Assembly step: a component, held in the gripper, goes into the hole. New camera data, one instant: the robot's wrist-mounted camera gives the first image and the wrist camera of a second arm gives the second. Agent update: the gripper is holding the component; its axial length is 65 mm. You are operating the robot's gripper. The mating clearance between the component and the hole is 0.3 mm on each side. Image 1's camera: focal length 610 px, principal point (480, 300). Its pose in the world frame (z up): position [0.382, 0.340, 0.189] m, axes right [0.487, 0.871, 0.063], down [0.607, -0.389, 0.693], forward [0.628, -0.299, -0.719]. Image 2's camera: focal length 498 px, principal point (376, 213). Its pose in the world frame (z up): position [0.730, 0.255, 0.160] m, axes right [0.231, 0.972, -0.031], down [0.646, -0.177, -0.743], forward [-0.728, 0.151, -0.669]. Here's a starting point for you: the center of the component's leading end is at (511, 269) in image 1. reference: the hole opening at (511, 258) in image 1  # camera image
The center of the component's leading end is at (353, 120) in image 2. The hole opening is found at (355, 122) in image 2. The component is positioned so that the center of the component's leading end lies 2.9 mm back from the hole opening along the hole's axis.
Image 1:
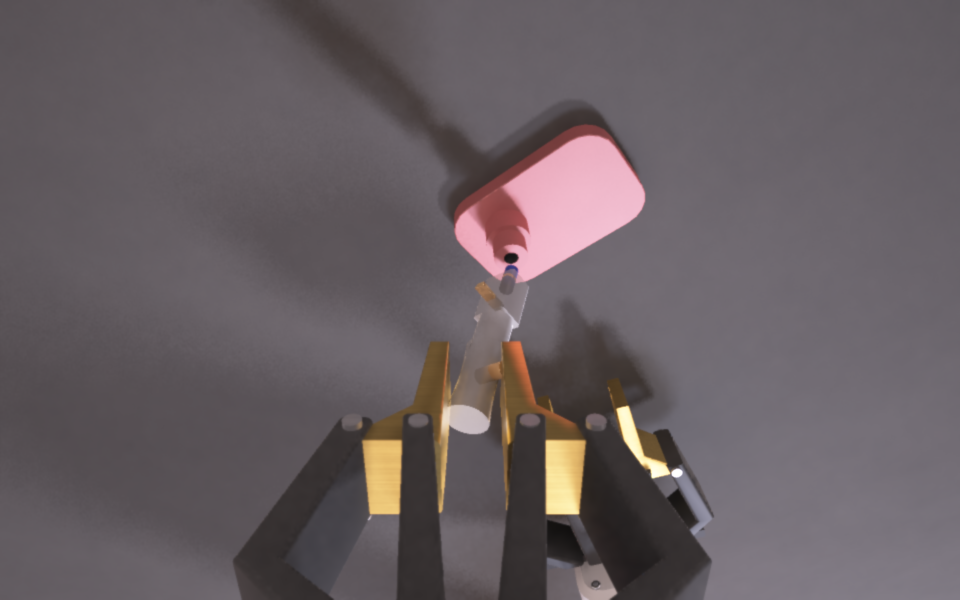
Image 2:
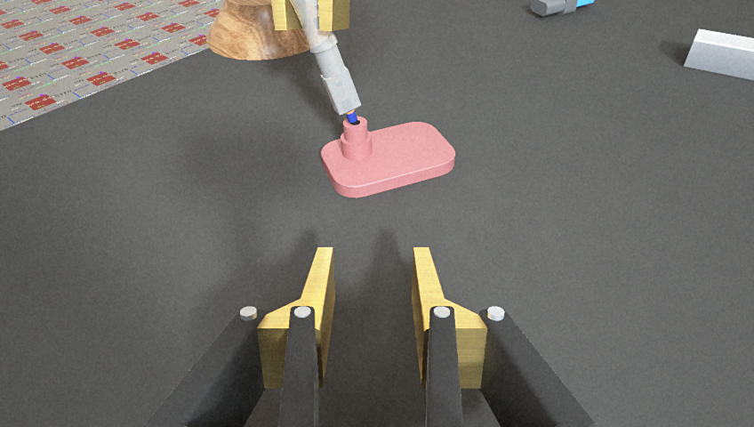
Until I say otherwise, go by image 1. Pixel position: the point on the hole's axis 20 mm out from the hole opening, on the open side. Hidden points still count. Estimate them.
(517, 297)
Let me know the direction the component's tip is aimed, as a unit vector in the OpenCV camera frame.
[0.23, -0.68, 0.70]
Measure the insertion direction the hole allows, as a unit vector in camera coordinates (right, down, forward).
[-0.06, -0.69, 0.72]
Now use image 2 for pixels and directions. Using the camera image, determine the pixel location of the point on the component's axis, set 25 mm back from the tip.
(335, 74)
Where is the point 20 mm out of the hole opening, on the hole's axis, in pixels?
(352, 86)
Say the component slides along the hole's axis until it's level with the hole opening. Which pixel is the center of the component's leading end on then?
(353, 125)
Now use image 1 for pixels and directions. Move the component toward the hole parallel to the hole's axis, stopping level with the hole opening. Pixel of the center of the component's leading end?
(511, 264)
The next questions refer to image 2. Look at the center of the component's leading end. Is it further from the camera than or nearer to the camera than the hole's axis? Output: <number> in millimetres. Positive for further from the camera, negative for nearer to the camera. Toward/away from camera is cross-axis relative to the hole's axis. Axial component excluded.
-3
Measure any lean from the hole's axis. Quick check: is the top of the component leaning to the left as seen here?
Yes.
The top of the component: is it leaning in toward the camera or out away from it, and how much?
Out away from the camera, 6 degrees
